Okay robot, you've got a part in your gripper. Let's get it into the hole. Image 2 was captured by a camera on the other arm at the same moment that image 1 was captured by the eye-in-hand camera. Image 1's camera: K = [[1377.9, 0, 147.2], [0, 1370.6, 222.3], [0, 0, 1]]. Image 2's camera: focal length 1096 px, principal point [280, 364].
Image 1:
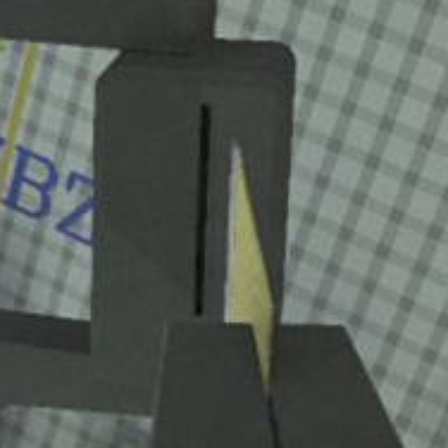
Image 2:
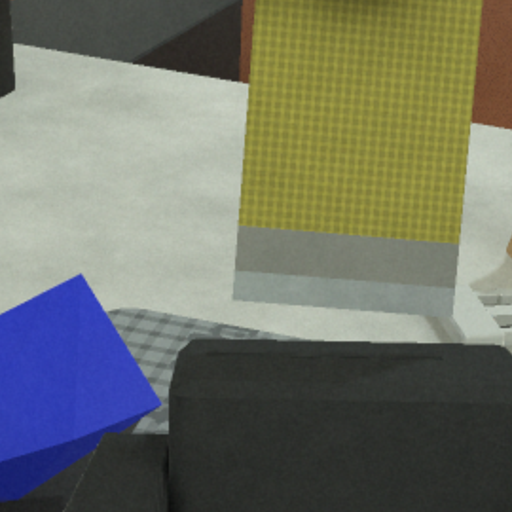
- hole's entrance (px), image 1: [202, 213]
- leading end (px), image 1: [229, 244]
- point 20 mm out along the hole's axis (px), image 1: [185, 257]
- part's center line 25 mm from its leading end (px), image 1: [242, 321]
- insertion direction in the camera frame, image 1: [0.14, -0.29, 0.95]
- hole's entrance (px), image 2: [324, 355]
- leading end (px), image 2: [342, 309]
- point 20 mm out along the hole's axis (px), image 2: [330, 203]
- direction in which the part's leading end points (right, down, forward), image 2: [-0.08, 0.99, 0.09]
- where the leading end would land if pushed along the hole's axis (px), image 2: [341, 348]
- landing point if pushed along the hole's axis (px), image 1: [233, 232]

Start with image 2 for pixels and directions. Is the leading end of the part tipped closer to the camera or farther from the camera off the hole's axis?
closer

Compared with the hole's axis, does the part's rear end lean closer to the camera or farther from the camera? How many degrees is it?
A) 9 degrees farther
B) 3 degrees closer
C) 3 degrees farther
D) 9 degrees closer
A

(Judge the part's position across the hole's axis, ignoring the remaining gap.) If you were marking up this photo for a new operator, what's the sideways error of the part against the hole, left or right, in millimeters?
Right, 2.1 mm

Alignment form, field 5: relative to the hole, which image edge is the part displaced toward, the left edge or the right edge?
Right edge

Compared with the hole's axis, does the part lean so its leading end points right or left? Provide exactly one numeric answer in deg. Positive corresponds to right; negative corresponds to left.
-3

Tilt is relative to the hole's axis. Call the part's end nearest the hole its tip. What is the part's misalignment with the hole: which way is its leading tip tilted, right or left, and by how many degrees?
Left, 3 degrees

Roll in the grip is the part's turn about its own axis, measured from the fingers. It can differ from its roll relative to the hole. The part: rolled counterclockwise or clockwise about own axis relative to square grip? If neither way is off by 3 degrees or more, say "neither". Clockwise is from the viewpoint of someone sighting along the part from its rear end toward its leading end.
neither

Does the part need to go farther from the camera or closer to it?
Closer to the camera, by 4.6 mm.

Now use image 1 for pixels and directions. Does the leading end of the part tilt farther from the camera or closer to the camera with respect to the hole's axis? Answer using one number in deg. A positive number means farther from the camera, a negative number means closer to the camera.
-1

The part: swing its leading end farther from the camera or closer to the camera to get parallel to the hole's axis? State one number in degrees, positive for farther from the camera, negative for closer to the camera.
1
